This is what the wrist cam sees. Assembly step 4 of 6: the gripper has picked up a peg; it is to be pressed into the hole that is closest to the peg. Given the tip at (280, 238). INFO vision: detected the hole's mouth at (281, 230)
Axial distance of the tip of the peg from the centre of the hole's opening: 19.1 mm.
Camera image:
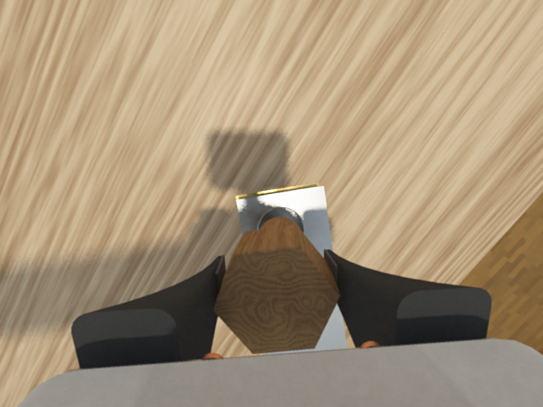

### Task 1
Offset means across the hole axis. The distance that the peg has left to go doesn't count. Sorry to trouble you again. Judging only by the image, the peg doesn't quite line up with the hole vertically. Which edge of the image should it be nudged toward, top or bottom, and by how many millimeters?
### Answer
Top, 2.0 mm
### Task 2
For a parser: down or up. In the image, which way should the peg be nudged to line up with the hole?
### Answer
up
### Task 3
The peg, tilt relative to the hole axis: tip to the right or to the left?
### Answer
Right
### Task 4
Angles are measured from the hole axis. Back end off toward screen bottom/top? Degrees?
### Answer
Toward screen bottom, 7°
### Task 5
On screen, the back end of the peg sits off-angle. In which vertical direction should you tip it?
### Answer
Up
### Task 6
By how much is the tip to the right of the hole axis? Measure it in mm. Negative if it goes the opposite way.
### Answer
-2.4
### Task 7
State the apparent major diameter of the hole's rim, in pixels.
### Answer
46 px
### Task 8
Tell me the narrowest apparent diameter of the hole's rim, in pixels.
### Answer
45 px
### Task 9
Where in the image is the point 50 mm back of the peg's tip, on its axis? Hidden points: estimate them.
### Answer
(277, 272)
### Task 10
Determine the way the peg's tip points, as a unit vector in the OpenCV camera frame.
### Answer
[0.07, -0.18, 0.98]
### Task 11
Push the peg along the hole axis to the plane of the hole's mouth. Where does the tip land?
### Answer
(278, 233)
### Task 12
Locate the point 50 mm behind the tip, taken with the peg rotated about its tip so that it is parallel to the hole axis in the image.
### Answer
(288, 261)
